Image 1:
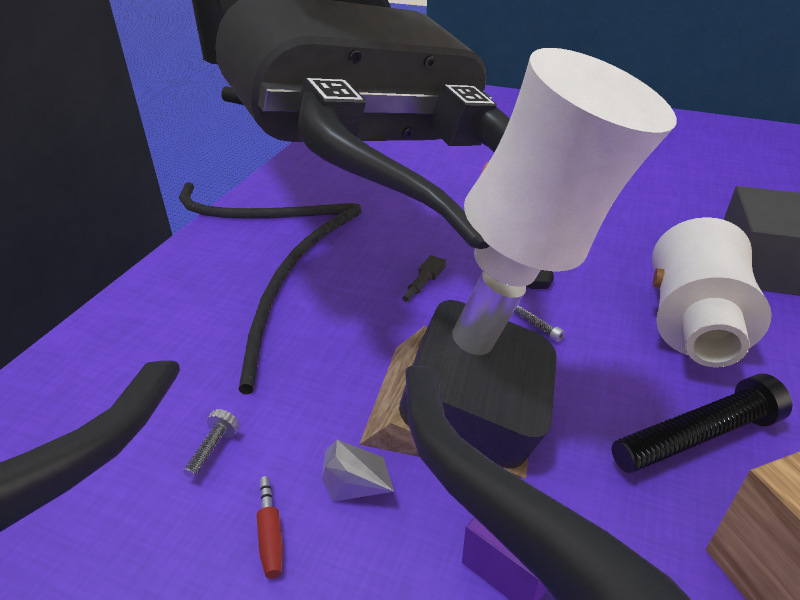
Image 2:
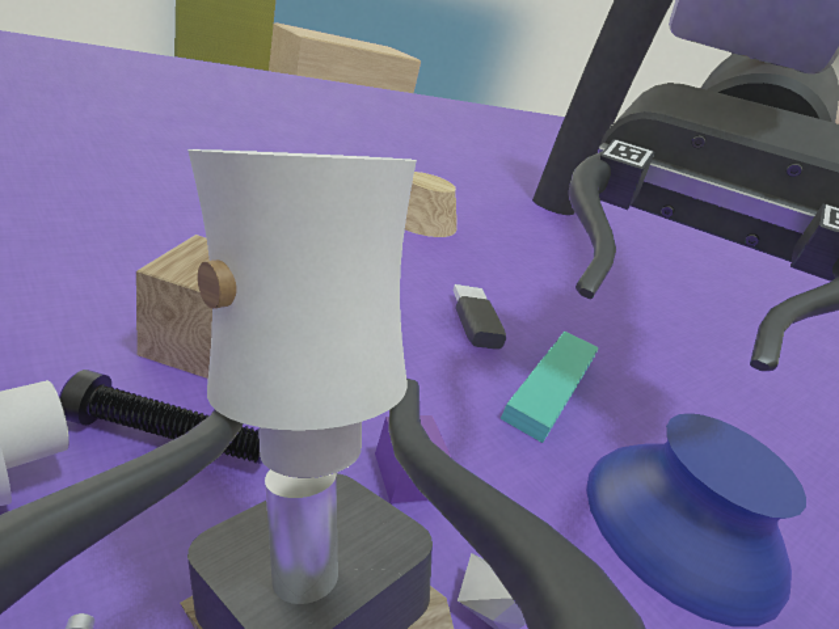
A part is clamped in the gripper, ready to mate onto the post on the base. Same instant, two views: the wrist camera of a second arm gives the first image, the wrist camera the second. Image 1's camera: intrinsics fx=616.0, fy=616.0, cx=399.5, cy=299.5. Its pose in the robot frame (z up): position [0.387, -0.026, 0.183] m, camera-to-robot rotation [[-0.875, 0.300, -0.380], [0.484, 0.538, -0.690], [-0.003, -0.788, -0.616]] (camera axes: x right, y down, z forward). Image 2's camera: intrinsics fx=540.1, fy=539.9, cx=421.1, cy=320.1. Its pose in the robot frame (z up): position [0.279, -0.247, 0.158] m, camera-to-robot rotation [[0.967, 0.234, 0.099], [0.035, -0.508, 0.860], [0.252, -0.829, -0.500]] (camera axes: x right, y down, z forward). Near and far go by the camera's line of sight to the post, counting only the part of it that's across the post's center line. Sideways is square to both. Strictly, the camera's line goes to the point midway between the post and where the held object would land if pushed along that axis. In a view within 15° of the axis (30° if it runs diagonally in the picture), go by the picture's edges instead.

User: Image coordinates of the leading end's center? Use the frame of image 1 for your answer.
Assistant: x=505, y=263
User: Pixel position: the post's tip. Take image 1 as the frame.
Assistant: x=504, y=281
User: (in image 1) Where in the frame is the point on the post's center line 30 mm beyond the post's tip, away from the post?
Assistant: x=542, y=211
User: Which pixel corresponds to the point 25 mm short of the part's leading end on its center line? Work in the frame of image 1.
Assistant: x=538, y=204
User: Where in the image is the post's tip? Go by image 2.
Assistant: x=301, y=476
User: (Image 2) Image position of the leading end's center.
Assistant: x=311, y=450
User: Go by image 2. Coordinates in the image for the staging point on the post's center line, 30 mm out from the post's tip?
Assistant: x=295, y=357
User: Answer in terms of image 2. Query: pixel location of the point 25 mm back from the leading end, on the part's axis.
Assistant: x=310, y=346
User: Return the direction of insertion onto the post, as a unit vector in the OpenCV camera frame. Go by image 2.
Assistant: [-0.03, 0.95, 0.32]
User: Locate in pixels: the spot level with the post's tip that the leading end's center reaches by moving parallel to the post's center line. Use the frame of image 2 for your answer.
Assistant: x=312, y=479
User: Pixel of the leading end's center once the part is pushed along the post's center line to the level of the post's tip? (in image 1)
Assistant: x=496, y=279
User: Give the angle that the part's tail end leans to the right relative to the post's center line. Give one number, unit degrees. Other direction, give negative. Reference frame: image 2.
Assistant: 1.0
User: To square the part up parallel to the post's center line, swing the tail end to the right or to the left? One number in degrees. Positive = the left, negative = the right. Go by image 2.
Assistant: 1.0
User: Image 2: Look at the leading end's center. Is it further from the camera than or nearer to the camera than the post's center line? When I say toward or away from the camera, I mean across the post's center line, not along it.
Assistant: Nearer
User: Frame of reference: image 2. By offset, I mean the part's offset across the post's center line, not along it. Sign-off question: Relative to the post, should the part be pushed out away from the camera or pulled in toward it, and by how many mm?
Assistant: Out away from the camera, 1.7 mm
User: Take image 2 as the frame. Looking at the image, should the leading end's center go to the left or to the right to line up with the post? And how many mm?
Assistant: 2.6 mm left
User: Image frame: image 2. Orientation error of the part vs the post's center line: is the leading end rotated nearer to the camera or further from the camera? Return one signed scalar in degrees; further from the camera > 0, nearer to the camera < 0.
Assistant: -1.3
